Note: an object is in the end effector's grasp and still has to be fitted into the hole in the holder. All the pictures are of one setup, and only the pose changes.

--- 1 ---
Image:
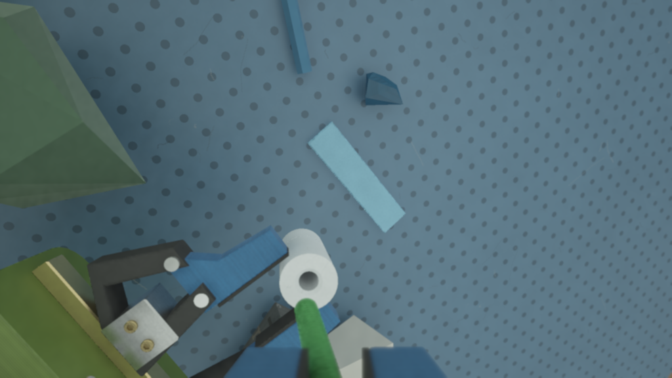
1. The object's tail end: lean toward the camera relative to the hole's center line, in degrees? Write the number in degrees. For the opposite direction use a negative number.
-2

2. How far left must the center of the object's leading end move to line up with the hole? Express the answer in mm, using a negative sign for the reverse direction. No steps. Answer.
-2.3

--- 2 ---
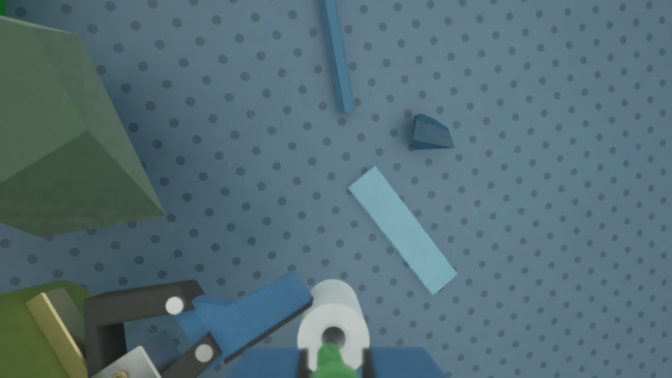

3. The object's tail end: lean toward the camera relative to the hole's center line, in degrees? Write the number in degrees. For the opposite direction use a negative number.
10

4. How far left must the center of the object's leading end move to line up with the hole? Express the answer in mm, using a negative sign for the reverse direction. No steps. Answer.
-1.3

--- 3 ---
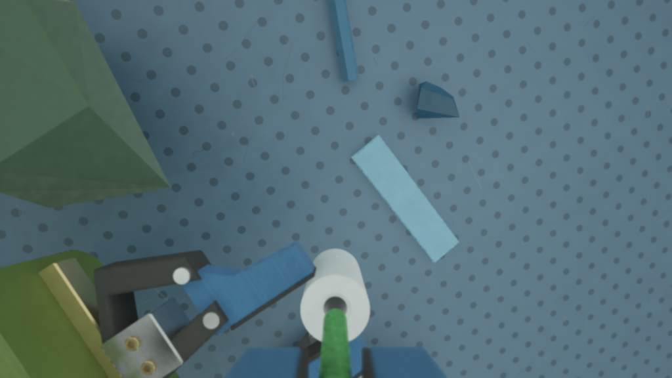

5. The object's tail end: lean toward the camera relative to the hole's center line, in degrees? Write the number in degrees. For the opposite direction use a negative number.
0

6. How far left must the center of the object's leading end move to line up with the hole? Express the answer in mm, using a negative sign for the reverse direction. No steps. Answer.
0.0

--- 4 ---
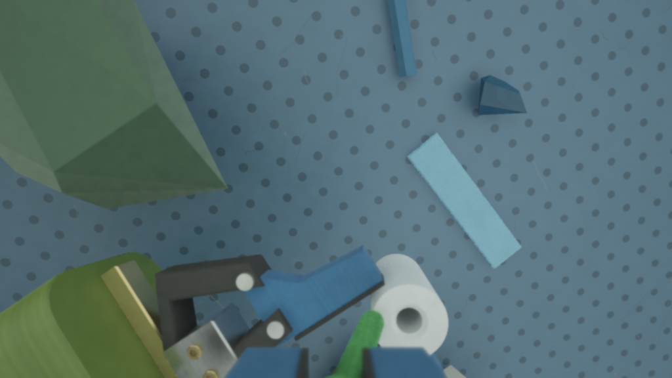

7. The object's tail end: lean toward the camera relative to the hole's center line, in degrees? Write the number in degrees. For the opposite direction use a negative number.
2

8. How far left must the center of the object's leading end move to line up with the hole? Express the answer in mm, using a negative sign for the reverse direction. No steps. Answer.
-9.0

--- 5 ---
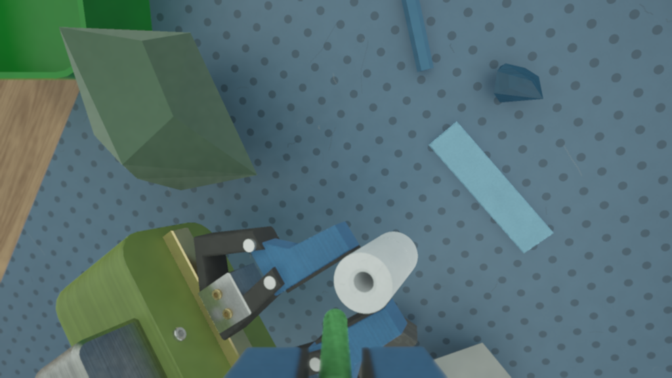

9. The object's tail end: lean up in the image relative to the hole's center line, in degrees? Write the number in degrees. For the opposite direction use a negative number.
2

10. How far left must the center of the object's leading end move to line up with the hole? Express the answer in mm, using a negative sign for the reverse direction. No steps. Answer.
0.6

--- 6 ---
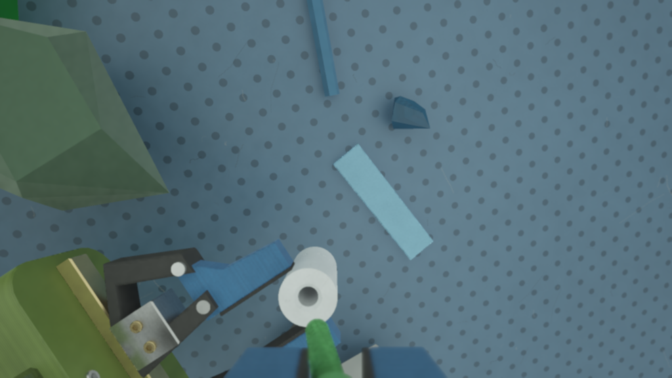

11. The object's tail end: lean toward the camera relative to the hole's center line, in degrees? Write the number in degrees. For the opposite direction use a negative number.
5

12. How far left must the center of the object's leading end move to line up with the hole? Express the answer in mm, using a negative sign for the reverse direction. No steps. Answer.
4.1

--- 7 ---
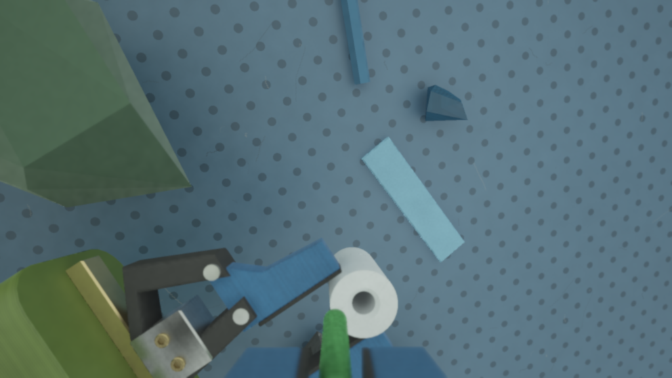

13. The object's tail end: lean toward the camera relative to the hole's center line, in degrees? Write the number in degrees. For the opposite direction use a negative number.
0

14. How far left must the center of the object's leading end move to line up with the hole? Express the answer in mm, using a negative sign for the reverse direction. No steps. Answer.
-8.4

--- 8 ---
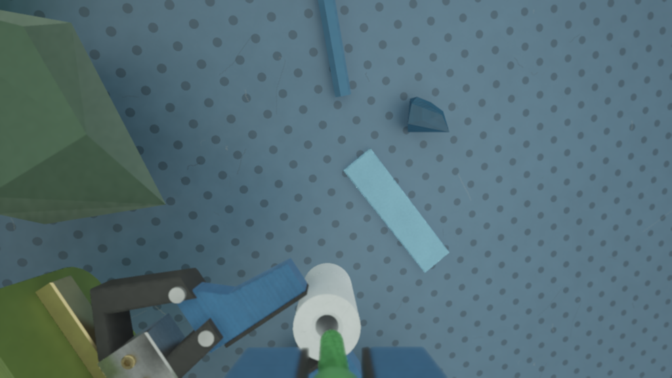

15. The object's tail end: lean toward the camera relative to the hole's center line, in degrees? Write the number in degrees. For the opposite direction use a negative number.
9

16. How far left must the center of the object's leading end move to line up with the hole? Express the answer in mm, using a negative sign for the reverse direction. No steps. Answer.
1.3
